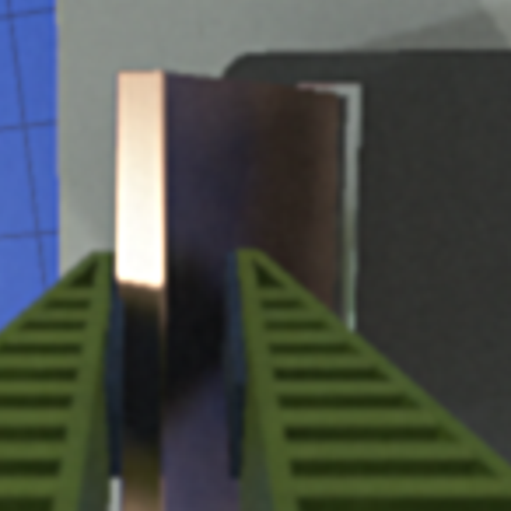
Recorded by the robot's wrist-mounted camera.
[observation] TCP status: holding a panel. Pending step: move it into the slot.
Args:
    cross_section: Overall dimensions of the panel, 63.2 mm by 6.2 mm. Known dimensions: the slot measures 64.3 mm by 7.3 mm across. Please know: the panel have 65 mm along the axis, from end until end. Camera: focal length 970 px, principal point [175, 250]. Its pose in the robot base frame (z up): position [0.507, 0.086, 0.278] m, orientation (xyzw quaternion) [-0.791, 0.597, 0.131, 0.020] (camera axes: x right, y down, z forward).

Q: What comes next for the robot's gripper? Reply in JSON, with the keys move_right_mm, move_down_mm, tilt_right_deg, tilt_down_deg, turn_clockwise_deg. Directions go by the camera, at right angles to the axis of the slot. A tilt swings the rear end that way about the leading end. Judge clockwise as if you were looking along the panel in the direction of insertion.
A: {"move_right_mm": 0.7, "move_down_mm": 1.2, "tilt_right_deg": 14, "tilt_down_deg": 0, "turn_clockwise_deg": 0}
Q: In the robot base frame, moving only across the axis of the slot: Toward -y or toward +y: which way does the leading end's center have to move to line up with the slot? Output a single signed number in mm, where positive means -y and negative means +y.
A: 1.0
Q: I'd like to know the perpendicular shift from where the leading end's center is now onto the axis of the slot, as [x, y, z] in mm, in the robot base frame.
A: [-0.9, -1.0, 0.0]
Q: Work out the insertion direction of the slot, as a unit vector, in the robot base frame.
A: [0.00, 0.00, -1.00]
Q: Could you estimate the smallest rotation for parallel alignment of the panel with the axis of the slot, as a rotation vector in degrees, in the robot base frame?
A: [14, 3, 0]
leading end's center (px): [317, 267]
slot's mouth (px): [323, 270]
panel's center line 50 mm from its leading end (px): [195, 312]
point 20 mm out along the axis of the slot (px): [313, 287]
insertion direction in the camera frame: [0.23, -0.12, 0.97]
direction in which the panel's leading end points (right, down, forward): [0.46, -0.11, 0.88]
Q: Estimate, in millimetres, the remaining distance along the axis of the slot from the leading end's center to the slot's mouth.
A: Can't tell exactly when looking along the axis: roughly 0 to 16 mm. A side view would help.
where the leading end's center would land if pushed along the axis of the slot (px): [319, 264]
